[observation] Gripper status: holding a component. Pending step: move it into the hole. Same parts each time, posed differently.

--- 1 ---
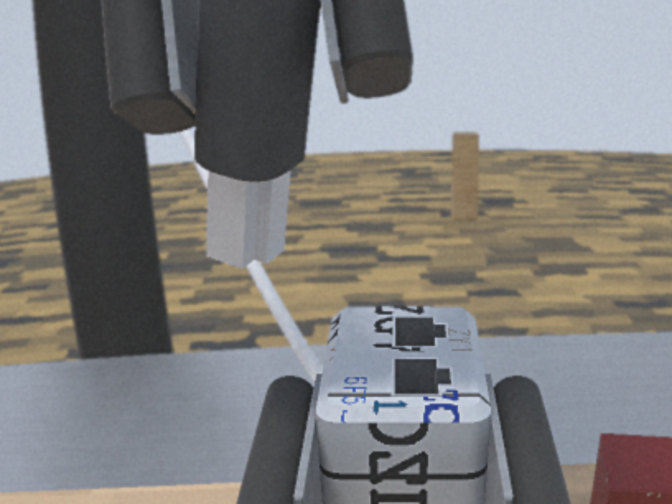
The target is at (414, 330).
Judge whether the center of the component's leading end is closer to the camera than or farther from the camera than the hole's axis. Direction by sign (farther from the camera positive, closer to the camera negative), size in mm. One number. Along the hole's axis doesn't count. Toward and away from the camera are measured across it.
-18.5
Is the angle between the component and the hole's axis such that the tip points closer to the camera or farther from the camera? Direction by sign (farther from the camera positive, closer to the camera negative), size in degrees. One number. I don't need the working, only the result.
10
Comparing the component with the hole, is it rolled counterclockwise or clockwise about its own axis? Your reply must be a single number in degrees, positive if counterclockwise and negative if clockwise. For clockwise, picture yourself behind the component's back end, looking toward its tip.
-24
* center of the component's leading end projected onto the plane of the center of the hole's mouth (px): (258, 386)

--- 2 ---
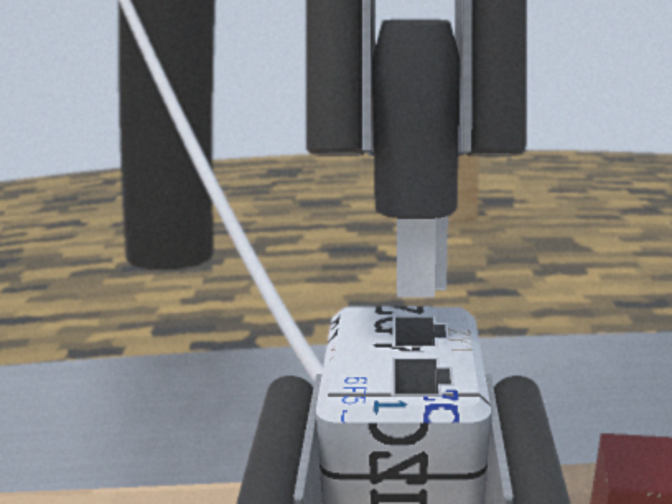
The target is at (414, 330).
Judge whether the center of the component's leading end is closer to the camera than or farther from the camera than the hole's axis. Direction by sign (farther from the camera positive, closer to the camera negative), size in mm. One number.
0.0
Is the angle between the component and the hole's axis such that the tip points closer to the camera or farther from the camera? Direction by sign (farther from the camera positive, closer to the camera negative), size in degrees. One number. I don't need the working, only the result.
0
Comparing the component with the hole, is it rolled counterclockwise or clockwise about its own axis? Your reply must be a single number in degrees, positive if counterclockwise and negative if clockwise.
0
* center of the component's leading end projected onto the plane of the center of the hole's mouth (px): (415, 330)

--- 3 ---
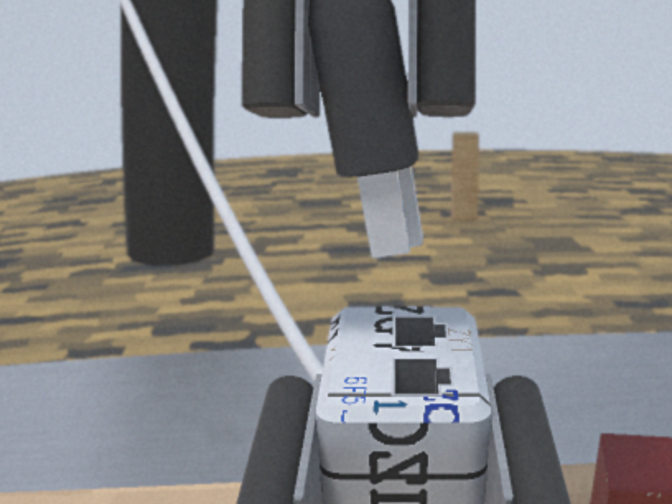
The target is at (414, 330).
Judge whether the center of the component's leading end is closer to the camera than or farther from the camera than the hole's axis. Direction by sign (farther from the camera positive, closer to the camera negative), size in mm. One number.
0.0
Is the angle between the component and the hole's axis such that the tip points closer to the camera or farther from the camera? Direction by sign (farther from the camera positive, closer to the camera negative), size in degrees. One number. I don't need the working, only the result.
-2
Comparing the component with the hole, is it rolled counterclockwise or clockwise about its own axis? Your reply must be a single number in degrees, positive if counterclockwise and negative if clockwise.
-2
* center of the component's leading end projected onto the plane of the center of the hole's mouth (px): (393, 331)

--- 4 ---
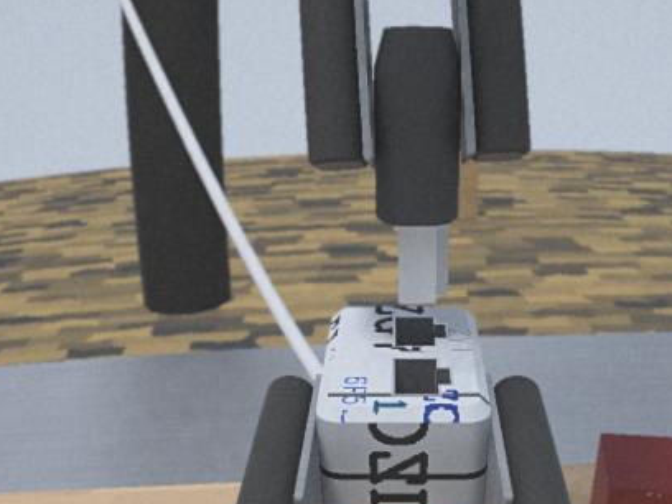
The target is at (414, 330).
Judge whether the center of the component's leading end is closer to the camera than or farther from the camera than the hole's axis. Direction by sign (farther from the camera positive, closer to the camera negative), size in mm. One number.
0.1
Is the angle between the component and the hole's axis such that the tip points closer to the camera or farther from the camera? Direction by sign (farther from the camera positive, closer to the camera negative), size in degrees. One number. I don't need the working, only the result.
0
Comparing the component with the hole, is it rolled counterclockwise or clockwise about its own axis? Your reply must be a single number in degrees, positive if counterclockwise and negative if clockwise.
0
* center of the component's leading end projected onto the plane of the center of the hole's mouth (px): (416, 330)
